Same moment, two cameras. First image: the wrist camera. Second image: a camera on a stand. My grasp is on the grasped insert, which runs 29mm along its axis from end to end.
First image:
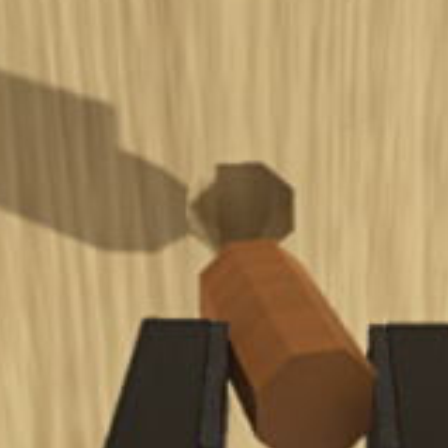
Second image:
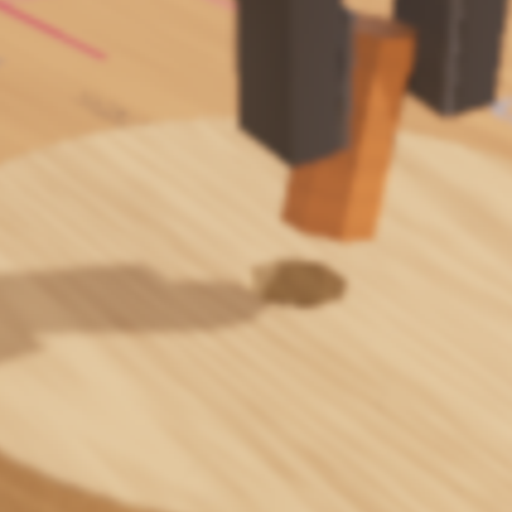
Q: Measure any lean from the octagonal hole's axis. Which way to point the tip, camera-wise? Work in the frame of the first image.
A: Toward the camera.
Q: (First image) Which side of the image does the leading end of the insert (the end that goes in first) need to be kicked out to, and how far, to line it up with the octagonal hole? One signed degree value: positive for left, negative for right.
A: -12°
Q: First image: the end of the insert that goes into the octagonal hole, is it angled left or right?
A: left
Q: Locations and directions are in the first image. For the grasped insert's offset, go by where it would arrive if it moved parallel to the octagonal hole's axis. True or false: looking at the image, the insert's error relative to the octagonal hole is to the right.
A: True
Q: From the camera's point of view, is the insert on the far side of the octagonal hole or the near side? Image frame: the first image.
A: The far side
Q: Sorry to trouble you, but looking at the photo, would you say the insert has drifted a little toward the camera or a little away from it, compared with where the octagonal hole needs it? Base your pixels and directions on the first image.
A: away
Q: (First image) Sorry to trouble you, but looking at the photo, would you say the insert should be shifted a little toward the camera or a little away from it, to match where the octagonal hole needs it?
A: toward
